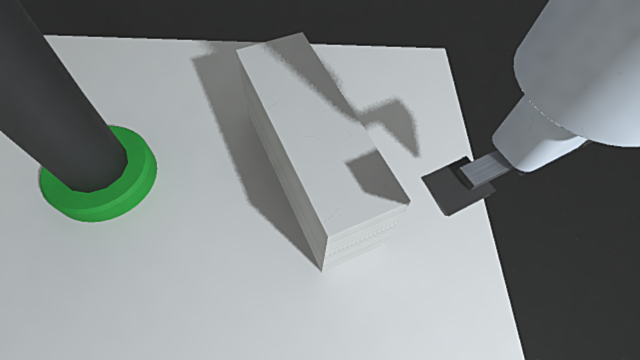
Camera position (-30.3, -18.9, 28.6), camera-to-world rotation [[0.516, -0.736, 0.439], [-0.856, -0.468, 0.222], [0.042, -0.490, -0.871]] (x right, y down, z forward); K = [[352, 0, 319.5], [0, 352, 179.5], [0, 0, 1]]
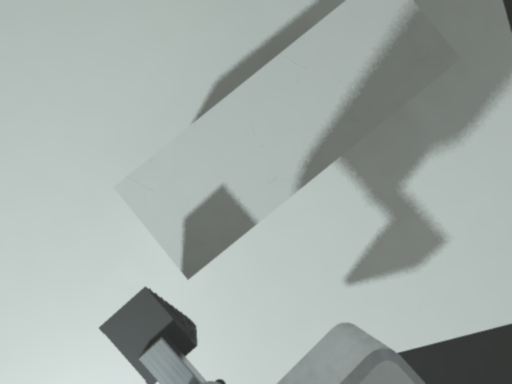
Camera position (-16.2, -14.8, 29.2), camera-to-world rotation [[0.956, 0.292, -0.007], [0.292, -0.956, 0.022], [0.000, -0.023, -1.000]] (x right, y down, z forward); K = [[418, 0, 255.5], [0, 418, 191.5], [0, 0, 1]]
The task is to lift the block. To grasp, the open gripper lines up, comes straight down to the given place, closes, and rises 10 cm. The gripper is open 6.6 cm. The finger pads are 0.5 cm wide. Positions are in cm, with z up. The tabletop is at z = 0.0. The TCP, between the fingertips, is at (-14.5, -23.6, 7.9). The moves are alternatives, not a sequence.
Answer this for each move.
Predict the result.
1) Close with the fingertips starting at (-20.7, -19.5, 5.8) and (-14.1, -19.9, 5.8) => It slips out as the fingers close.
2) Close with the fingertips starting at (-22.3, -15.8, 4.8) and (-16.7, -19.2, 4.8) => A finger hits the block on the way in.
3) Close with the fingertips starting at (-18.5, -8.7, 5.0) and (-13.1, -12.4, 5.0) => It's held firmly, and lifts cleanly.
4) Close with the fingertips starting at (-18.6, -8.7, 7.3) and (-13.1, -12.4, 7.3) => It's held firmly, and lifts cleanly.
